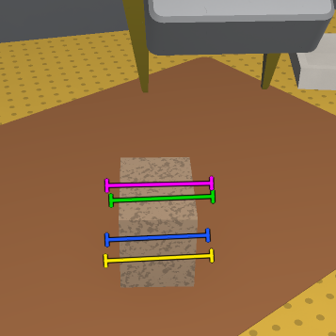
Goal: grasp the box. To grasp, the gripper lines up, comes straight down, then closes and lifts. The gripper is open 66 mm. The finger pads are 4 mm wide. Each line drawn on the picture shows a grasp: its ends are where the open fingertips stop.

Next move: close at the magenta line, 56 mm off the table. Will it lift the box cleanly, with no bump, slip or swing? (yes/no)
no
